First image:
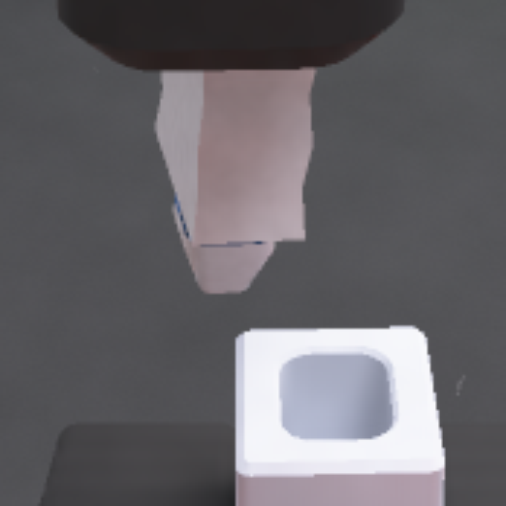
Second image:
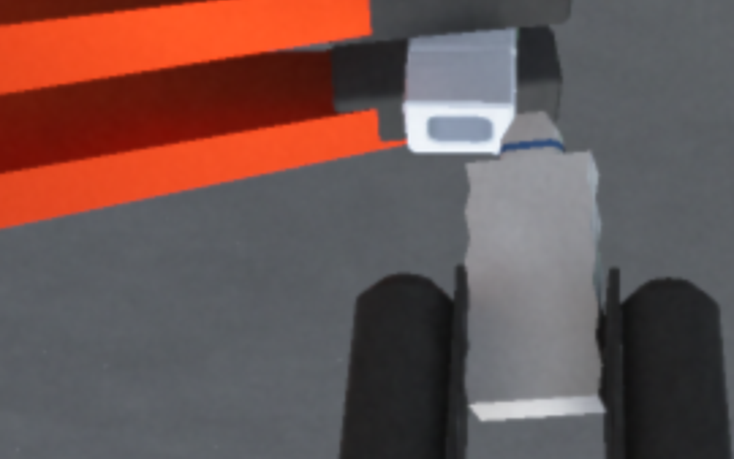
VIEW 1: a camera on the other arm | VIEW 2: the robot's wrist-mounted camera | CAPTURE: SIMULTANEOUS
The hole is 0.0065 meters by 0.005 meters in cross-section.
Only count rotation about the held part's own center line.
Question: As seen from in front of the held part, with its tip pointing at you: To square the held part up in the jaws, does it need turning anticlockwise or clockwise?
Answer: Anticlockwise

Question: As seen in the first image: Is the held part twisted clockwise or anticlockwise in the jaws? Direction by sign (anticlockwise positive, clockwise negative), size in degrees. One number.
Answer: 10

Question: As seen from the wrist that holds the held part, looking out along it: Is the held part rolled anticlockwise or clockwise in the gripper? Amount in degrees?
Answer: Anticlockwise, 10 deg

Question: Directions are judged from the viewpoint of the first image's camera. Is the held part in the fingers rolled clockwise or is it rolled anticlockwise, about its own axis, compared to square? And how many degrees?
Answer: Anticlockwise, 10 deg
